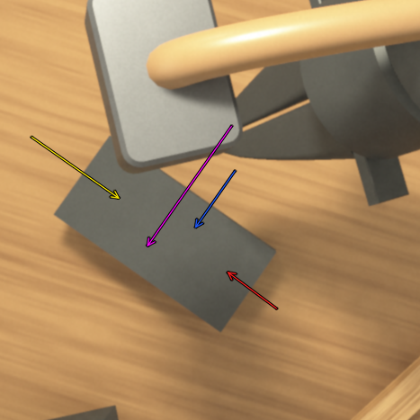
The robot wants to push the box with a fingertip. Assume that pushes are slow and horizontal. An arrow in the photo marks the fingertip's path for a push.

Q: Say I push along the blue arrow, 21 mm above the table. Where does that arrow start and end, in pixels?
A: From (234, 170) to (195, 227)

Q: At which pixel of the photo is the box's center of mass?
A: (168, 232)

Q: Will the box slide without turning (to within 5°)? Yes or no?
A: No
